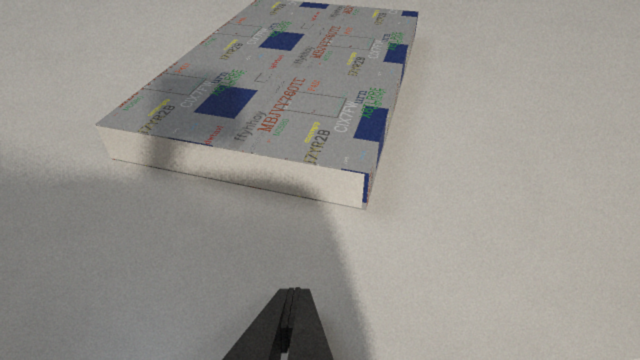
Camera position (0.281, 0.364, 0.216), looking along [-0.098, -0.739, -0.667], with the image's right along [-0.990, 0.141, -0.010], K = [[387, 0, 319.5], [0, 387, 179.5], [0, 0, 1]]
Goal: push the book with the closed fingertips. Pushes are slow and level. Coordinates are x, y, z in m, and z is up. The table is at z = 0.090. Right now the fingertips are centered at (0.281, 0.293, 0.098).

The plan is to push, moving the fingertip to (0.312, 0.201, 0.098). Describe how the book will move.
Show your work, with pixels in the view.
The push goes from (295, 298) to (215, 146).
In the view, it goes mostly up.
The center of mass is at (295, 71).
The push's line passes left of the center of mass.
Pushing up, left of the center of mass, turns it clockwise.
Answer: It slides, and turns clockwise by about 10° (seen from above).

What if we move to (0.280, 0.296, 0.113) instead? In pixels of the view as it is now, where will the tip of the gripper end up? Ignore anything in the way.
(296, 282)
